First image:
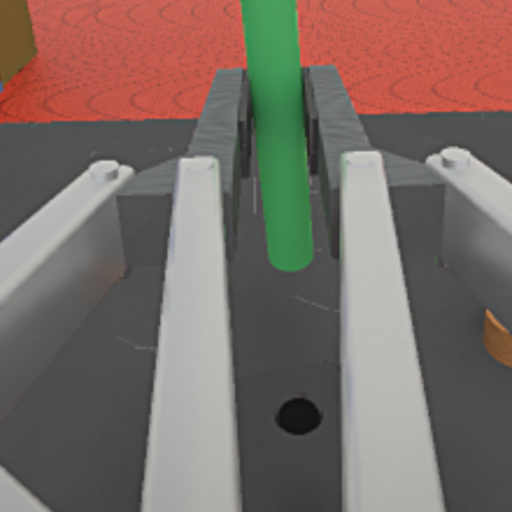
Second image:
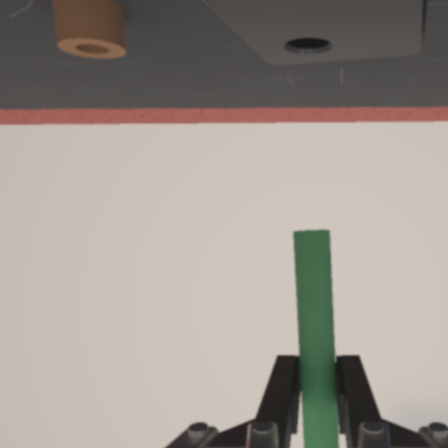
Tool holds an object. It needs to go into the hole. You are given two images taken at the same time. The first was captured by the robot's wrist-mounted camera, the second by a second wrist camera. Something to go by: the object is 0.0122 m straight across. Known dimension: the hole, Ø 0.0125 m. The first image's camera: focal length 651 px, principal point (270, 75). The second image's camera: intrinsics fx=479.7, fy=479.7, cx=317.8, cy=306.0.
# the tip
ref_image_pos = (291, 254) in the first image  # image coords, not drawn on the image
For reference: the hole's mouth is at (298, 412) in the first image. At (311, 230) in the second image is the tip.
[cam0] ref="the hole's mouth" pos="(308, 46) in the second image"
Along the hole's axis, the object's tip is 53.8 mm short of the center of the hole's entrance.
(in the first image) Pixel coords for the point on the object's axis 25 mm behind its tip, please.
(284, 181)
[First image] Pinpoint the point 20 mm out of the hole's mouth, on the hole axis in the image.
(295, 362)
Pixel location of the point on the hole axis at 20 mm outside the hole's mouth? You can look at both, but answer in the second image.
(309, 118)
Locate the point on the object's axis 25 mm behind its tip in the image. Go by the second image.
(315, 306)
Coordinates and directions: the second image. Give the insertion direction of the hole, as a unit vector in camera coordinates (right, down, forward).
[-0.02, -0.98, -0.21]
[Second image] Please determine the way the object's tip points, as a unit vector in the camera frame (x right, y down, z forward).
[-0.05, -0.99, -0.10]
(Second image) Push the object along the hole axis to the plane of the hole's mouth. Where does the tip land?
(308, 52)
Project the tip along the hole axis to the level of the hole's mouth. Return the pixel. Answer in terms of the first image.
(298, 397)
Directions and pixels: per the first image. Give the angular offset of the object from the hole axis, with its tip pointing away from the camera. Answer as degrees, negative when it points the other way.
6
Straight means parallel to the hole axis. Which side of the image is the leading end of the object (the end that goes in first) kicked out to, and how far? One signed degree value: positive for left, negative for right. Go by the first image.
-2°
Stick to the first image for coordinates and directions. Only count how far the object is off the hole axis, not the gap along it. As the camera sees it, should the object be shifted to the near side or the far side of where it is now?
the near side
